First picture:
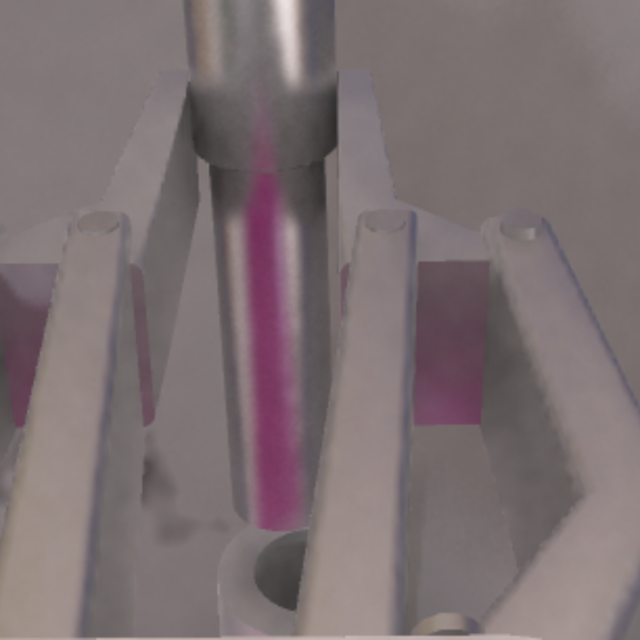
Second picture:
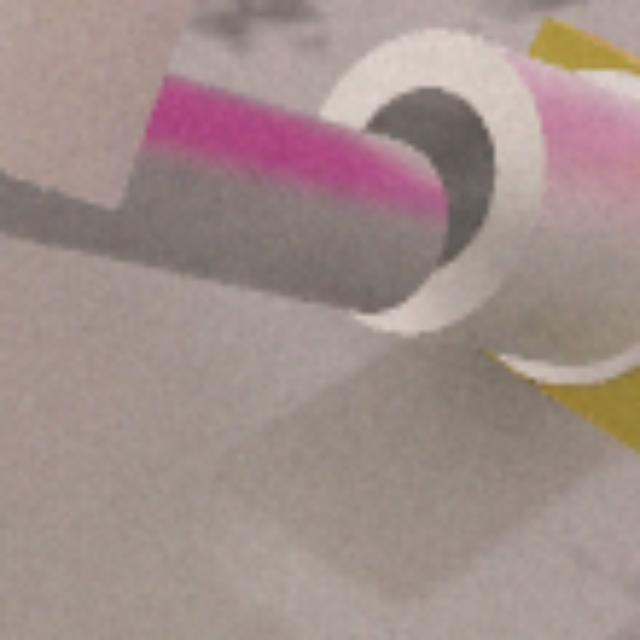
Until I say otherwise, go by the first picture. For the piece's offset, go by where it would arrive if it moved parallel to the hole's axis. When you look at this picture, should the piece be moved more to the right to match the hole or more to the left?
right

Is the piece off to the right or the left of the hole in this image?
The left

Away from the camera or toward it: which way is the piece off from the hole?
away

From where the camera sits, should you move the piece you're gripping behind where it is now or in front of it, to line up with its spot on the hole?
In front
